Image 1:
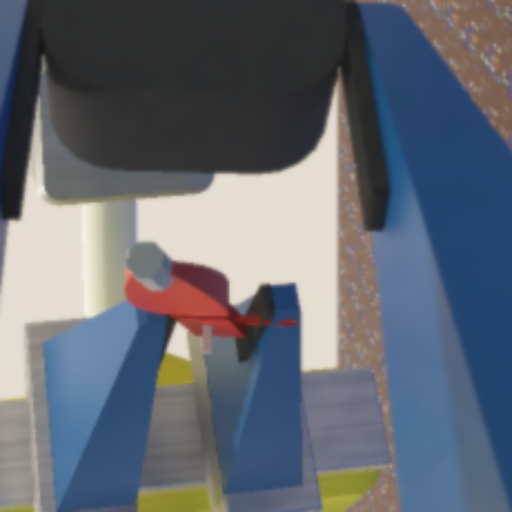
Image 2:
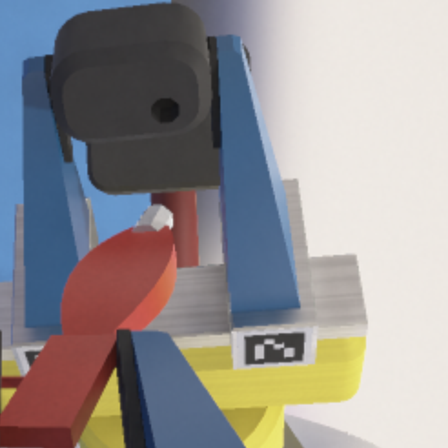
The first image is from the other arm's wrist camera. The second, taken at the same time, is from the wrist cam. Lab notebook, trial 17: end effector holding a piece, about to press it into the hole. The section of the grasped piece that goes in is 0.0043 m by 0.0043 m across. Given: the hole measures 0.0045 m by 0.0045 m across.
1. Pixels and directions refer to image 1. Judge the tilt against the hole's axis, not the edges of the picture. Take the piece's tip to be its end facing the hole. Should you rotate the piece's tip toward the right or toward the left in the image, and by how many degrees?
Toward the right, 12°
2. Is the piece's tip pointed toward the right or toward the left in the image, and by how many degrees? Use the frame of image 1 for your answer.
Toward the left, 12°
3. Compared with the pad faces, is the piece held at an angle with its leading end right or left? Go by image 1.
left
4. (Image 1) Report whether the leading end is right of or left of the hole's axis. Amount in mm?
2 mm right
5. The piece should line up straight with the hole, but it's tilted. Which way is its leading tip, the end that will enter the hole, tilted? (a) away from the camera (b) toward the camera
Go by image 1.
b
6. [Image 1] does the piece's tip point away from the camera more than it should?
no
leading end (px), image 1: (145, 260)
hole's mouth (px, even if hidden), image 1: (130, 124)
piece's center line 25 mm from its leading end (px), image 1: (183, 294)
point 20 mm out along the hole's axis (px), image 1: (130, 220)
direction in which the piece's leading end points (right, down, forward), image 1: [-0.19, -0.37, -0.91]
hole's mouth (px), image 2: (165, 110)
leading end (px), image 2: (157, 218)
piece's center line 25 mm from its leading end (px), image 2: (115, 294)
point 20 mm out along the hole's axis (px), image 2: (168, 179)
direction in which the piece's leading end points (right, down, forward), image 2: [0.31, -0.43, 0.85]
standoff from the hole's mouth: 30 mm
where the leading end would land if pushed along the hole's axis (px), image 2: (154, 111)
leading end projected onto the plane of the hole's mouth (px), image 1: (148, 123)
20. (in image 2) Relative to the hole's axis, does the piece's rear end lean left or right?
left
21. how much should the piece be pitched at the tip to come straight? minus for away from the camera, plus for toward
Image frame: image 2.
+14°
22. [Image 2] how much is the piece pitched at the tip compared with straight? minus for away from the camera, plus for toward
-14°
